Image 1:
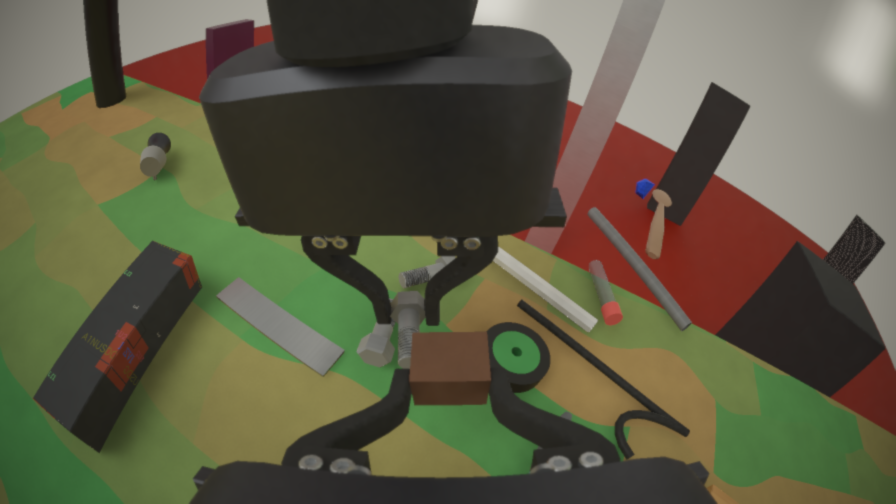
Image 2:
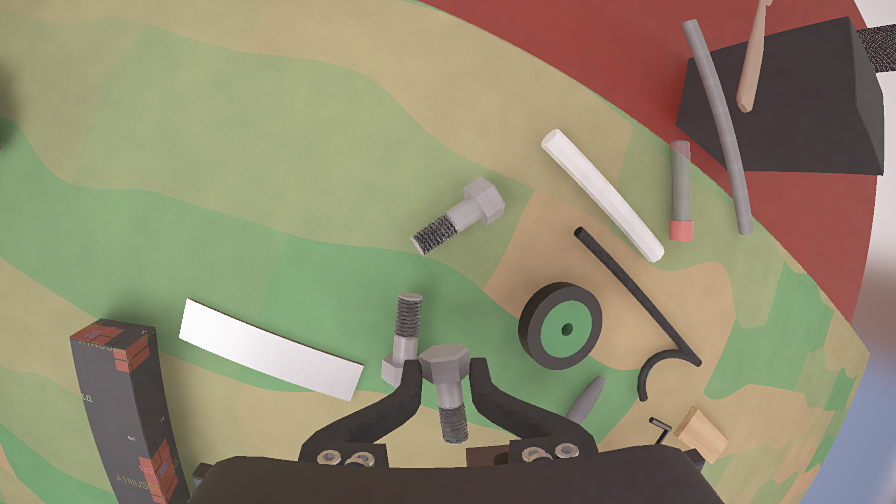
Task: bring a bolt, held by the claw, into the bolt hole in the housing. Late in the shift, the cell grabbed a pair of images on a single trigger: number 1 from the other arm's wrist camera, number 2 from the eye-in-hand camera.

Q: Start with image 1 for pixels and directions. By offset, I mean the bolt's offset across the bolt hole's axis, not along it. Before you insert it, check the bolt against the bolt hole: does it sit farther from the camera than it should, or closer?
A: Farther
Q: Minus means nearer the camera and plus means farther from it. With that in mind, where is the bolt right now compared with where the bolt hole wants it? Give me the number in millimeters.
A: +16.2 mm
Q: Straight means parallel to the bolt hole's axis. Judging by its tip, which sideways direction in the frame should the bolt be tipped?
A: Left
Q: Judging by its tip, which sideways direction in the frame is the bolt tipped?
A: Right
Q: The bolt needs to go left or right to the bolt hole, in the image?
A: Right
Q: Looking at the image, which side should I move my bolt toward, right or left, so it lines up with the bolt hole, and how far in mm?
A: Right, 16.6 mm
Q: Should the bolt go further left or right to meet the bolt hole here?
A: right
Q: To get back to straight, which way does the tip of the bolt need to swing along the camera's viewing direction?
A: Away from the camera
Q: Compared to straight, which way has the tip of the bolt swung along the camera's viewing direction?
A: Toward the camera
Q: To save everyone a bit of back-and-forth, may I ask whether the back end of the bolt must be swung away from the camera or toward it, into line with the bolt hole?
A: Toward
